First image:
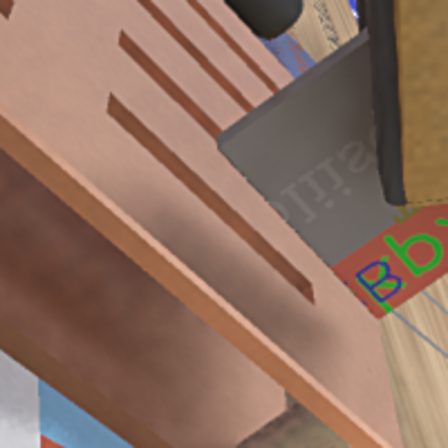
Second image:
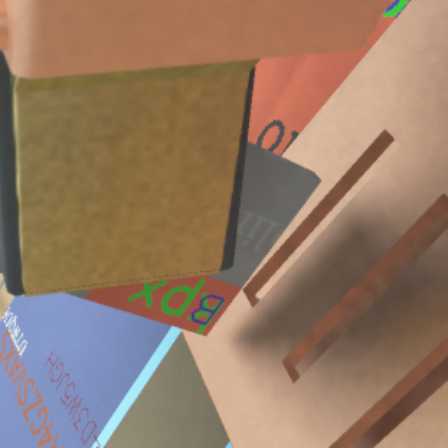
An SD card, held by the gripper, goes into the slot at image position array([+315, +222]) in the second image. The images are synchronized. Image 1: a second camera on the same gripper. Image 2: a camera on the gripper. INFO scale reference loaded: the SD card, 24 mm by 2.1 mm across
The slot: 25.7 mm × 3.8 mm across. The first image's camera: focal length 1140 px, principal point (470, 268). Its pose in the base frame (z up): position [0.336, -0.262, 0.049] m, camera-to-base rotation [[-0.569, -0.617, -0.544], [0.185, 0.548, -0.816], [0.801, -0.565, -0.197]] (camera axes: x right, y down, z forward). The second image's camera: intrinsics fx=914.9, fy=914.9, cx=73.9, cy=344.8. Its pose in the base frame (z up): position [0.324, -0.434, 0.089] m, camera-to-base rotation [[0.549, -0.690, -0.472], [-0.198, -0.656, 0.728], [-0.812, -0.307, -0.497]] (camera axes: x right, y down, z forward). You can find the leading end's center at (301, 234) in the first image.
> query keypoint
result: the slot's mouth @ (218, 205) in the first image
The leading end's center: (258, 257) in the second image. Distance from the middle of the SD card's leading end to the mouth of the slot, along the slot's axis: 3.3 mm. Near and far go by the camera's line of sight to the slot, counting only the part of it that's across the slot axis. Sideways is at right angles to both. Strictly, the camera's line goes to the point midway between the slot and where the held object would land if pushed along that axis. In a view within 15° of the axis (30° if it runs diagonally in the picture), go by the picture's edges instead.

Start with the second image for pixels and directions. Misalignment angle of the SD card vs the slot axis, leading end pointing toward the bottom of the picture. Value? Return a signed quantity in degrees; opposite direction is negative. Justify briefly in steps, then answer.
Leading end at (258, 257)
10 mm back along its center line: (196, 234)
If it were straight, that would be at (197, 227)
The difference has a component of 6.5 px toward the bottom of the picture
At about 8.73 px/mm, that's 6.5 / 8.73 = 0.7 mm
Its rear end leans asin(0.7 / 10) = 4° that way, so its leading end points toward the top of the picture
Answer: -4
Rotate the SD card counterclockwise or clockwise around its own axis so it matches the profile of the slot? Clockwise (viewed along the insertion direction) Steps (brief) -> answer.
Across its leading end, its midline runs from (204, 331) to (318, 176)
Matched to the slot, that would run from (202, 328) to (321, 179)
So it's rolled about 3° counterclockwise
Answer: Clockwise
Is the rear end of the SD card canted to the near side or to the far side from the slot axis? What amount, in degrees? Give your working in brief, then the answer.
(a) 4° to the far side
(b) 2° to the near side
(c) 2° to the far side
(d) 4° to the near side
If it were straight, the SD card would be seen about 52° from end-on
It's seen about 50° from end-on
Its rear end leans 52 - 50 = 2° to the near side, so its leading end points to the far side
Answer: b
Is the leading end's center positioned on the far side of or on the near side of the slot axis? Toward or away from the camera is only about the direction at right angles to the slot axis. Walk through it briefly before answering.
The second image: leading end at (258, 257), slot at (315, 222)
The first image: leading end at (301, 234), slot at (218, 205)
Let g be the gap along the axis, d the offset away from the second image's camera, and s the offset downward in the second image
s ≈ 6.9 mm
In the second image it looks 3.7 mm out along the axis: 0.77 g + 0.64 d - 0.03 s = 3.7
In the first image it looks 4.1 mm out along the axis: 0.94 g - 0.25 d + 0.23 s = 4.1
Solving: g = 3.3 mm, d = 2.2 mm
Answer: Far side
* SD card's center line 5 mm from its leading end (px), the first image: (345, 203)
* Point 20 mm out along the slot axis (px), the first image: (400, 67)
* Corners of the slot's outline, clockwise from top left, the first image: (109, 91), (312, 283), (315, 306), (106, 112)
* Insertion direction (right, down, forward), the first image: [-0.80, 0.56, 0.20]
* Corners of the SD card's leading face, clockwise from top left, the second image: (314, 172), (323, 181), (207, 336), (201, 326)
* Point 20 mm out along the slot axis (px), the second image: (191, 153)
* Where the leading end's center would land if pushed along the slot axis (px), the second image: (277, 267)
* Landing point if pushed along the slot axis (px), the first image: (273, 255)
